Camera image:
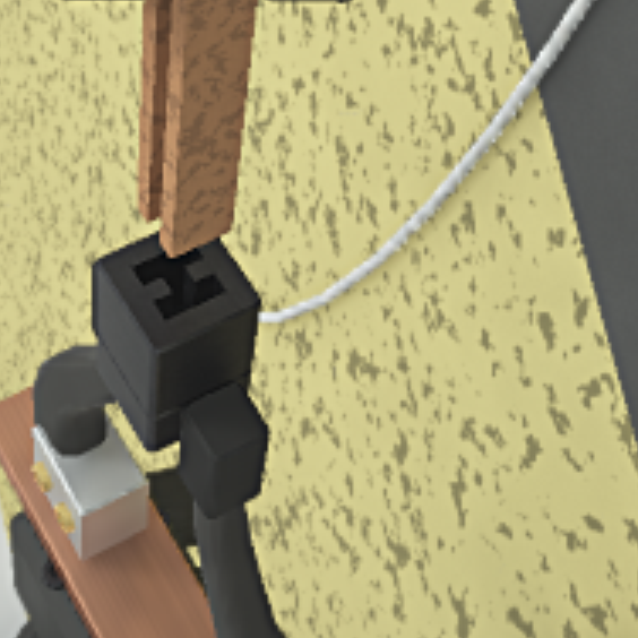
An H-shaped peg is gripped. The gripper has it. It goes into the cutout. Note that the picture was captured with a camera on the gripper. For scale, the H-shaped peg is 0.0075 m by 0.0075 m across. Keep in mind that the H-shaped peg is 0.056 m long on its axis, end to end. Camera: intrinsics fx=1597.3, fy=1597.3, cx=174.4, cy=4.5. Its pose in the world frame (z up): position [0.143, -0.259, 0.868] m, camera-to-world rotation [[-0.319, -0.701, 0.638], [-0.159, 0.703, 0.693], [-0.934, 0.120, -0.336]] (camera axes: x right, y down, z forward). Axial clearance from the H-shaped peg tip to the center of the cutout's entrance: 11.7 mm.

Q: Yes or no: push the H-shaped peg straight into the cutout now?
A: Yes. It's lined up and straight, so guide it straight in.
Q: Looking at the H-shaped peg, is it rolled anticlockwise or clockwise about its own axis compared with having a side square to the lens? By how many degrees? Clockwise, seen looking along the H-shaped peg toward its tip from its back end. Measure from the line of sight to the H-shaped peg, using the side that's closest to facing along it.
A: 33° anticlockwise
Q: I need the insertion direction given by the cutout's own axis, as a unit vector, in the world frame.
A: [0.00, 0.99, -0.13]
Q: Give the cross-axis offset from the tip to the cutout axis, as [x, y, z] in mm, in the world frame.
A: [0.1, 0.0, 0.1]
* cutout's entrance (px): (178, 279)
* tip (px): (184, 218)
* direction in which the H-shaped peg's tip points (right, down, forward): [-0.04, 0.68, 0.73]
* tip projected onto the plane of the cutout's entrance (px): (180, 279)
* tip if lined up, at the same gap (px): (182, 218)
